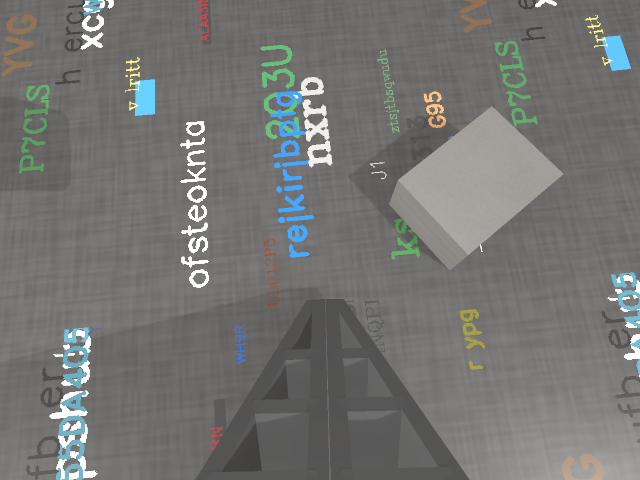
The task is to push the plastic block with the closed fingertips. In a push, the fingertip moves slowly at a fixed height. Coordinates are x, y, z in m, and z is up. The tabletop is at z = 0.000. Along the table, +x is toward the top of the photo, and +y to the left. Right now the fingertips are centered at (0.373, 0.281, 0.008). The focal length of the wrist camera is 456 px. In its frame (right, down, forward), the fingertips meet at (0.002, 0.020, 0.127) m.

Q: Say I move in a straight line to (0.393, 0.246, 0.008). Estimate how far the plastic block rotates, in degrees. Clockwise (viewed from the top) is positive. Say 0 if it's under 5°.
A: -11
